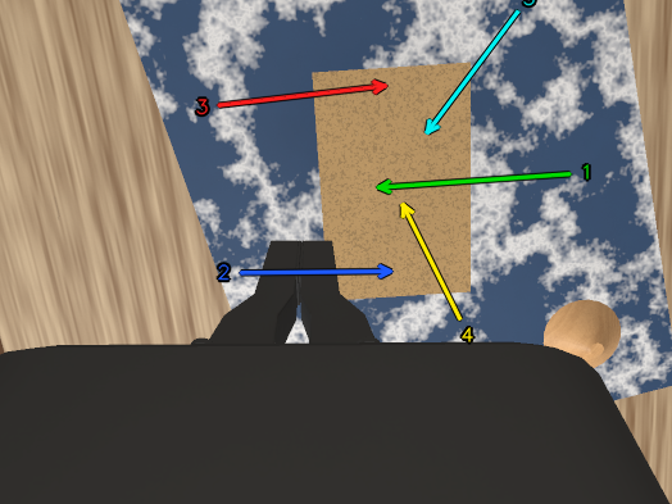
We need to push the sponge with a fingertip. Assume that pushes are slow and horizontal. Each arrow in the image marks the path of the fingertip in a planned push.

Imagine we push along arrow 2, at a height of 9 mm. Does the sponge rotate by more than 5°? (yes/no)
yes
